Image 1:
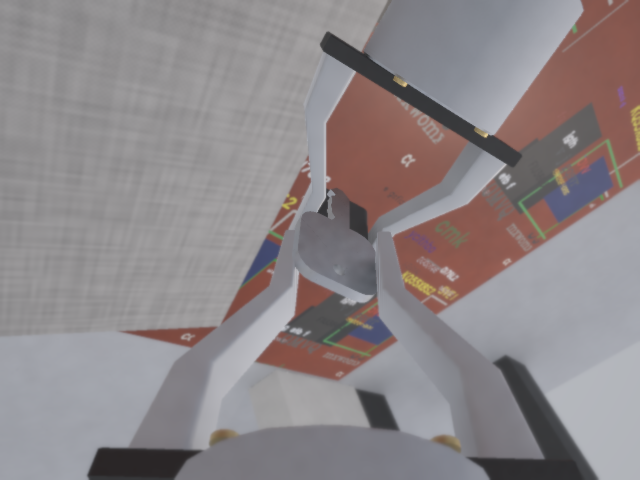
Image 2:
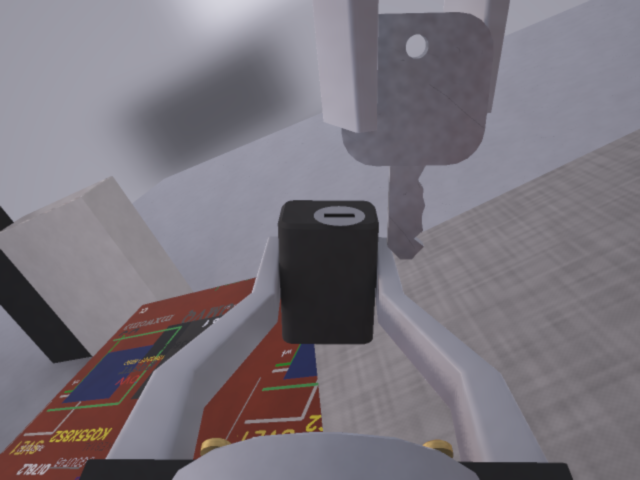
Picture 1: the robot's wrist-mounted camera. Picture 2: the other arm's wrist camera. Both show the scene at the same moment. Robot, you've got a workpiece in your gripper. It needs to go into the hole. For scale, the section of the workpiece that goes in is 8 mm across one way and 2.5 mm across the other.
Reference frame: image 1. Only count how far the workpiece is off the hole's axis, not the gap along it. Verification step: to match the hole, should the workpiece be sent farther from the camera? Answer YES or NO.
YES

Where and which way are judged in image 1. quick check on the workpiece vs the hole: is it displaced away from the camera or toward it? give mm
toward the camera, 33.1 mm

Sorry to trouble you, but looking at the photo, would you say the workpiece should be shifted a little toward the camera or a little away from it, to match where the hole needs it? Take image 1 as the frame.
away

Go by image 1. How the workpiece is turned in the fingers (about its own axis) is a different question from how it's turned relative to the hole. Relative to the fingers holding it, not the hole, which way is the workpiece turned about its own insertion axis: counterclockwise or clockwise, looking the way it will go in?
Clockwise

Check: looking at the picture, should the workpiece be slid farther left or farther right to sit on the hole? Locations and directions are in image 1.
Farther left

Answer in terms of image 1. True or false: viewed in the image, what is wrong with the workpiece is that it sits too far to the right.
True

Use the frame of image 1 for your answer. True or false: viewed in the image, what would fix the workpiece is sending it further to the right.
False
